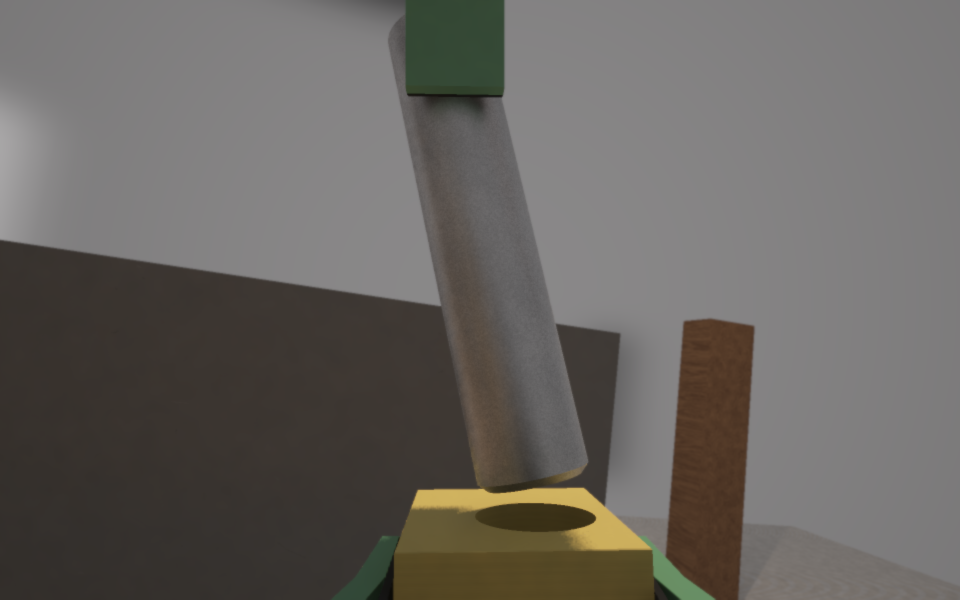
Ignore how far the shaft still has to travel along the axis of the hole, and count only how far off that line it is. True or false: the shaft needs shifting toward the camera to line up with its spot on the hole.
True
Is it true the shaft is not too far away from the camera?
No
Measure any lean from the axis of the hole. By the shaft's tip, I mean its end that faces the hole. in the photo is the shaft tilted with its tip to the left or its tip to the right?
right
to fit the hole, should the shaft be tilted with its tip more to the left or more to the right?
left
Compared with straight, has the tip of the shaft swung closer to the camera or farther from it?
closer
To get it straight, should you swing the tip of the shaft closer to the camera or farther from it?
farther
